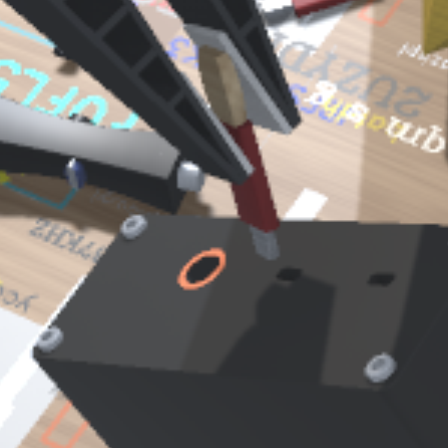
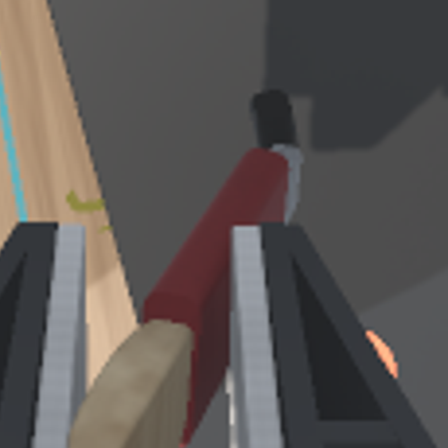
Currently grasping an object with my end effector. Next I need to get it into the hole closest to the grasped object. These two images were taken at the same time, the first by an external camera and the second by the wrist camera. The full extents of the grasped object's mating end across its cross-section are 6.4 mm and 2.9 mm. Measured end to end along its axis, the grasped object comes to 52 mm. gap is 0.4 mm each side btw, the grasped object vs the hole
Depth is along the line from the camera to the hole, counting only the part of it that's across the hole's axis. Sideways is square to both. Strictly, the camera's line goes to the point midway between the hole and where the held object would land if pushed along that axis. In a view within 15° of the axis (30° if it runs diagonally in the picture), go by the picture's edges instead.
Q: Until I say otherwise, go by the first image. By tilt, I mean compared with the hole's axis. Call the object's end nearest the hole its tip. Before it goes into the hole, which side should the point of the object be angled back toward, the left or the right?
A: It should be angled back toward the right.
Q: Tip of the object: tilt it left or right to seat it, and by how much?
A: Right by 18°
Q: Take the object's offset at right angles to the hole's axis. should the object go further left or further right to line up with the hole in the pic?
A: further right
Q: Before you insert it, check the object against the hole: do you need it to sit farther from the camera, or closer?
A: Closer
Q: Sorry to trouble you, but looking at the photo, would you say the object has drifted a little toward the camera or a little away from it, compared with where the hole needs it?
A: away
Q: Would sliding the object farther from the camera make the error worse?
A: Yes
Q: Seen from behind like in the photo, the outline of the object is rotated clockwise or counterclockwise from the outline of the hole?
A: clockwise
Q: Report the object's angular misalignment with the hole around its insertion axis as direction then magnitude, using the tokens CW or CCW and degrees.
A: CW 16
